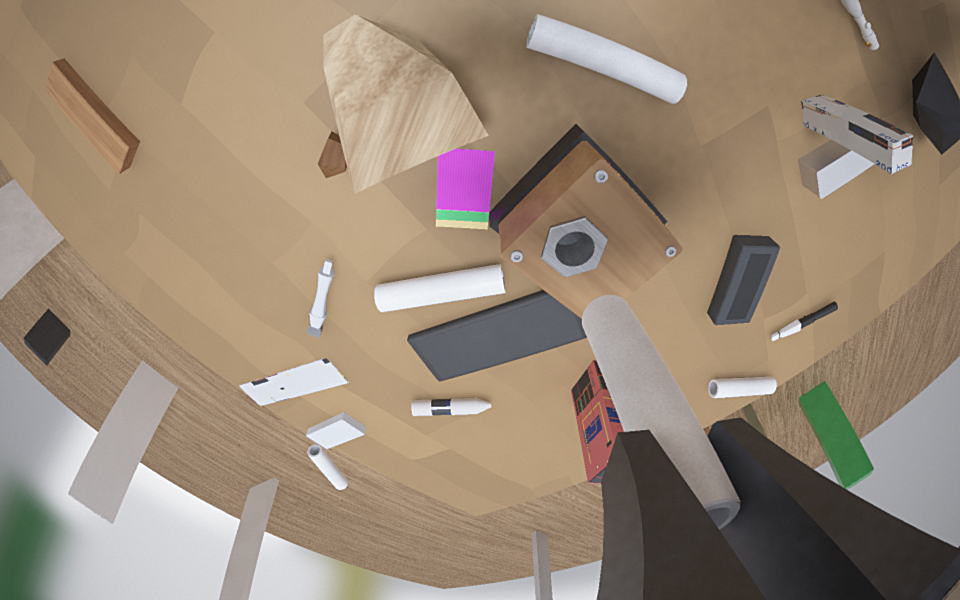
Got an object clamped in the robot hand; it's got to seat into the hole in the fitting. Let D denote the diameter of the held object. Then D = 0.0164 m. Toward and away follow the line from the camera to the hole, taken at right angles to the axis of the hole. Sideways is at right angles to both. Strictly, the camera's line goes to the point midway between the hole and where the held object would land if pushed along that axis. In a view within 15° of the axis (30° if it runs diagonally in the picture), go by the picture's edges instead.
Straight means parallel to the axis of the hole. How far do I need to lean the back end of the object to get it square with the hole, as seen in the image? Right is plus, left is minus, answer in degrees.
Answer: -5°

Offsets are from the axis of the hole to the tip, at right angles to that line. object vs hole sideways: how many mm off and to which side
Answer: 2 mm, right

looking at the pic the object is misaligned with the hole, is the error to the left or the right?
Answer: to the right

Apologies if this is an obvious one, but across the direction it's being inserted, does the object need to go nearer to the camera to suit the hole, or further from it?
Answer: further

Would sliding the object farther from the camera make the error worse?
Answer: No

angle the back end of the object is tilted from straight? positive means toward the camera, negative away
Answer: +8°

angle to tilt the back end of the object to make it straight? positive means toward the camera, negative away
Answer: -8°
